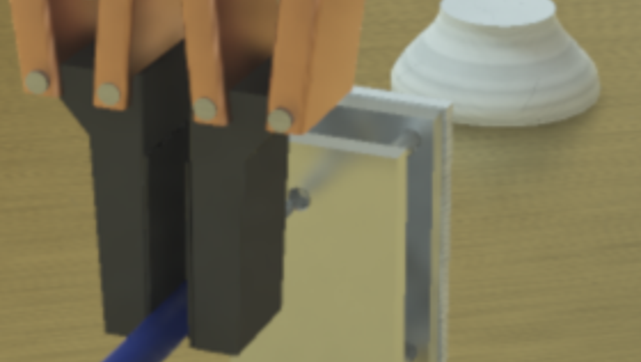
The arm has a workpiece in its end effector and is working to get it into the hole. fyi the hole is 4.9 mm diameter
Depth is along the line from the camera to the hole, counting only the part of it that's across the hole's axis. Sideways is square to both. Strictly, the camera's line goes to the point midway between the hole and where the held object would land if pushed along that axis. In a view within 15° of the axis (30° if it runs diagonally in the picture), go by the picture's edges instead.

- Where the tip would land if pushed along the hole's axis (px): [296, 199]
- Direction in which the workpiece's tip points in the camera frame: [0.26, -0.36, 0.90]
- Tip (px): [294, 200]
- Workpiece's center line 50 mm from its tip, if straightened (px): [198, 295]
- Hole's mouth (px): [298, 199]
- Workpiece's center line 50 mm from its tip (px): [198, 296]
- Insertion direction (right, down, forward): [0.26, -0.36, 0.90]
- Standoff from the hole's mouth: 1.0 mm
